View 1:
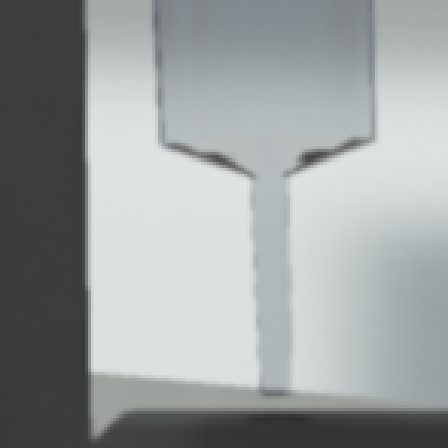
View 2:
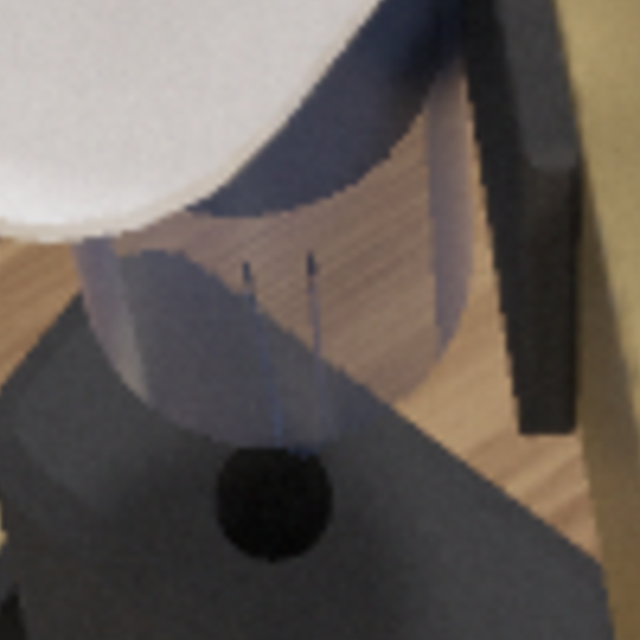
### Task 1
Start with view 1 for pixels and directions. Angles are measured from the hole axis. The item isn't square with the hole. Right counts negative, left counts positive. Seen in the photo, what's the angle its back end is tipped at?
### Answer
1.6°
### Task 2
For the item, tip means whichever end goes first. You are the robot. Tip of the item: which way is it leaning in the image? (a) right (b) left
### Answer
a
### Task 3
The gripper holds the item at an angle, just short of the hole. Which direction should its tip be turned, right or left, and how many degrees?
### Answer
Left, 1.6 degrees
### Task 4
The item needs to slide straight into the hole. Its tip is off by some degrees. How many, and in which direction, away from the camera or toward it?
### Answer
1.7 degrees, away from the camera.
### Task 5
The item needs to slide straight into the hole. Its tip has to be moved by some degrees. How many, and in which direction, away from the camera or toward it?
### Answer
1.7 degrees, toward the camera.
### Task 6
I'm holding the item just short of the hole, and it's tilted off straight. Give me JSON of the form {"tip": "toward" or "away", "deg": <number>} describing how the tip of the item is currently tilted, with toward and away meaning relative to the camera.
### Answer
{"tip": "away", "deg": 1.7}
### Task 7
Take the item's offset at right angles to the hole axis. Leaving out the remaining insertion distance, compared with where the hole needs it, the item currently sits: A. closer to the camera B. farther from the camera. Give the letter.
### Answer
B
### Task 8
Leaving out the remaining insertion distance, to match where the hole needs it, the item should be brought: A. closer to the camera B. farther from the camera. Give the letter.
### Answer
A
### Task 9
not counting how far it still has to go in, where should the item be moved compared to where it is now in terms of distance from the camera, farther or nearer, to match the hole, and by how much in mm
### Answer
nearer, 3.6 mm
